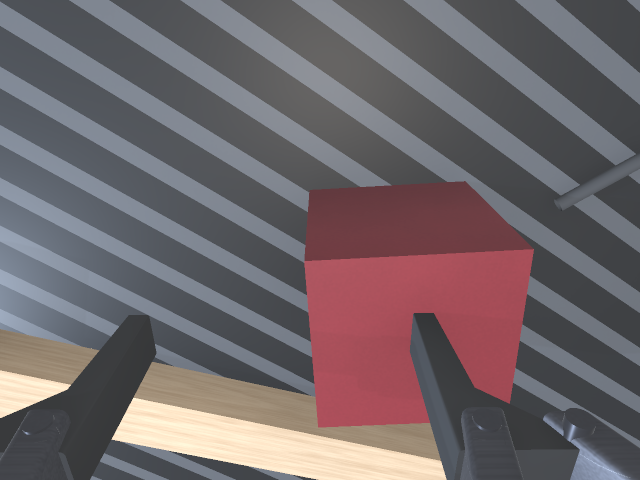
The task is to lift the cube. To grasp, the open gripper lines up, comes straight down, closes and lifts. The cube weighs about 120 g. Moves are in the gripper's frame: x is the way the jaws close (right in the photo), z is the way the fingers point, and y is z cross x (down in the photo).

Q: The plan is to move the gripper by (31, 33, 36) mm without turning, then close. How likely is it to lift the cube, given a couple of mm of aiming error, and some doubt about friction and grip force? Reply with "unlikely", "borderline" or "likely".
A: likely
